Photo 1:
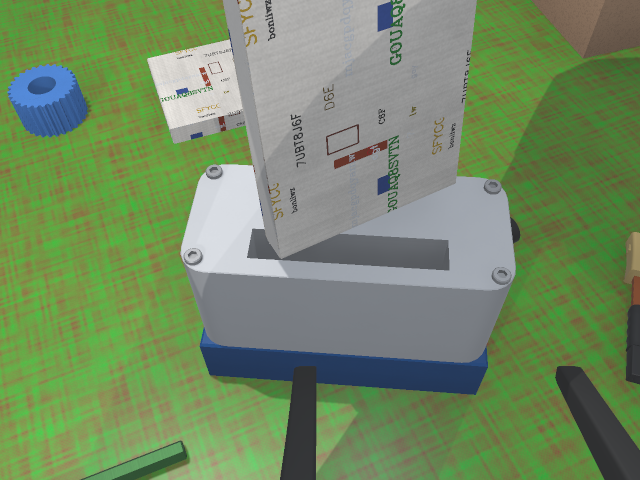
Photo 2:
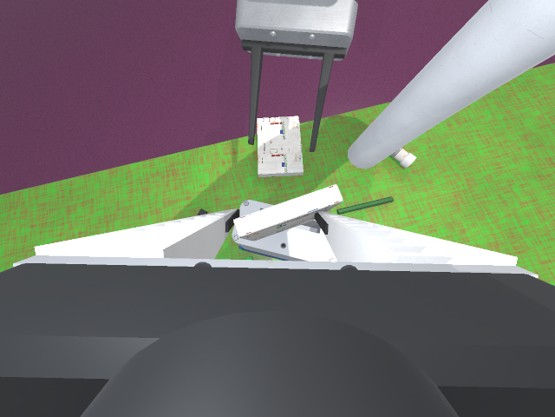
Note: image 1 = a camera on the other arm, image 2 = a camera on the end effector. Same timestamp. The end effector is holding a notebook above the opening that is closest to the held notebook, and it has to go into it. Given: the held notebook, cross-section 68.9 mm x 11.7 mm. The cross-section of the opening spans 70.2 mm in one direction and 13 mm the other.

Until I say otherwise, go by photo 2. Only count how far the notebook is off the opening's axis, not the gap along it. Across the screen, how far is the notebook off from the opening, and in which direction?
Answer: 6 mm to the left
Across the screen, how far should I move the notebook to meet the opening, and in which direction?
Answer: 6 mm to the right
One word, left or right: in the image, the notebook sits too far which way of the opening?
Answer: left
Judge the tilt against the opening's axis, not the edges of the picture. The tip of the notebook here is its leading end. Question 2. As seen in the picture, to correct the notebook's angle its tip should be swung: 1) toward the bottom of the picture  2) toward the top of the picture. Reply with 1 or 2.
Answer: 1
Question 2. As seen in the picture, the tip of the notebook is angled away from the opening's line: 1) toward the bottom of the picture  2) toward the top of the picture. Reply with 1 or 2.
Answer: 2
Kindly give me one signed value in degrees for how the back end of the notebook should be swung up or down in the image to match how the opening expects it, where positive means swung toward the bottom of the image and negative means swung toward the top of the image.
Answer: -7°
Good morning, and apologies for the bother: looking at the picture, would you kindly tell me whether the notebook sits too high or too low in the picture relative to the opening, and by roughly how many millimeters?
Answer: Too low, by 7 mm
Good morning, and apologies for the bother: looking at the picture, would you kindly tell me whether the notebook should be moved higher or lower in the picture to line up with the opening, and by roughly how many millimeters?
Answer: Higher, by 7 mm
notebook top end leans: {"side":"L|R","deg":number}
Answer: {"side":"R","deg":2}
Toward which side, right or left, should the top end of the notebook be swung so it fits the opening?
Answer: left
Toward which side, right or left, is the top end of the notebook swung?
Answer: right
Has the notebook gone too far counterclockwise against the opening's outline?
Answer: Yes
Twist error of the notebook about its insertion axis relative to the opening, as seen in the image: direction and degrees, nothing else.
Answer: counterclockwise 33°
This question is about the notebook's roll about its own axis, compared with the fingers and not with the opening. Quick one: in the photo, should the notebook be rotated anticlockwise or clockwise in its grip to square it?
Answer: It should be rotated clockwise in its grip.
